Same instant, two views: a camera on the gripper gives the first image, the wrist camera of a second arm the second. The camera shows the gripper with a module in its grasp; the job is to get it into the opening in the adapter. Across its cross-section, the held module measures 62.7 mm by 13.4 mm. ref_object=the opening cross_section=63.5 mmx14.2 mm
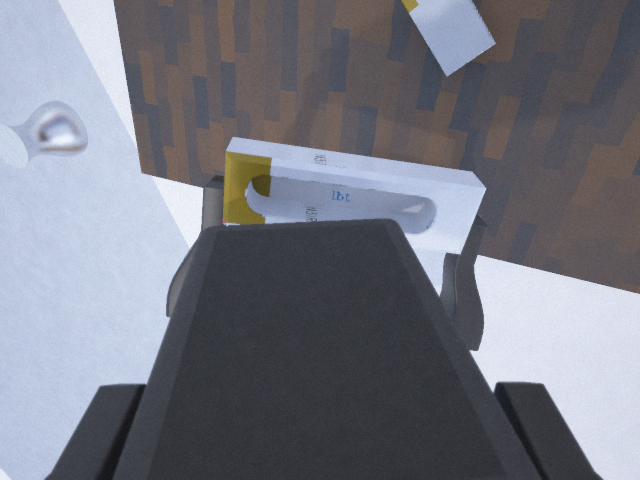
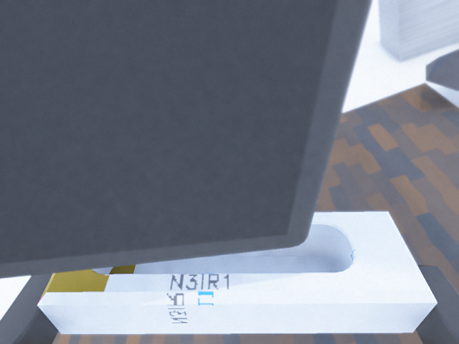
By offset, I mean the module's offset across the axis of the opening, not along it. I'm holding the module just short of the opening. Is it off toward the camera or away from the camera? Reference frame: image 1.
It's off away from the camera.
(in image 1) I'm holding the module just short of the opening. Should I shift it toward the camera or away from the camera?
I should shift it toward the camera.
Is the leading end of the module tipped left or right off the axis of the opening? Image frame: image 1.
left
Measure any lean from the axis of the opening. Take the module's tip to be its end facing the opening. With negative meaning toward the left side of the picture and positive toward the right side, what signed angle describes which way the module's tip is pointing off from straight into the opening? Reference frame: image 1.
-4°
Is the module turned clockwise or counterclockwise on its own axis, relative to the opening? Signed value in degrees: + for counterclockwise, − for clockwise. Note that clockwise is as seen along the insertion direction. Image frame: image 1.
9
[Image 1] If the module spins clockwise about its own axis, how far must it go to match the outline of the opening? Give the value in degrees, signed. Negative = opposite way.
9
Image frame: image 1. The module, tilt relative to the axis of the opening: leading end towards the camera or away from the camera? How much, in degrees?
away, 3°
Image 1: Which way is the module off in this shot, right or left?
It's off to the left.
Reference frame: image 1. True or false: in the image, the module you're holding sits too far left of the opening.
True
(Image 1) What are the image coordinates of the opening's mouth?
[342, 206]
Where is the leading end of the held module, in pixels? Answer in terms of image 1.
[301, 239]
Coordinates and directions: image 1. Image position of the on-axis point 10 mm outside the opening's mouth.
[344, 220]
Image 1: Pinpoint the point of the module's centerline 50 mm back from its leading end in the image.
[311, 350]
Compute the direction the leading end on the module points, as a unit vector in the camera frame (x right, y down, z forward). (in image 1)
[-0.08, -0.48, 0.87]
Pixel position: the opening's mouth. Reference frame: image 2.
[220, 246]
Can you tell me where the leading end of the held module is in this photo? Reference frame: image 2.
[154, 238]
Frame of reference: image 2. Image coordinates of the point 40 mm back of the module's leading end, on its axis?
[119, 16]
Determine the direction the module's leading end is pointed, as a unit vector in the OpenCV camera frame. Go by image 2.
[-0.03, 0.80, 0.59]
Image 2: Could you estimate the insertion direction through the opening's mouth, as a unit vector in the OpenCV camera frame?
[0.02, 0.77, 0.64]
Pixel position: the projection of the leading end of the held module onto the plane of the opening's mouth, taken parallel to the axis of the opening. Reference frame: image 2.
[164, 273]
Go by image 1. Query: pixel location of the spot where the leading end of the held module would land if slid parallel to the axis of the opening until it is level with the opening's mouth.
[302, 220]
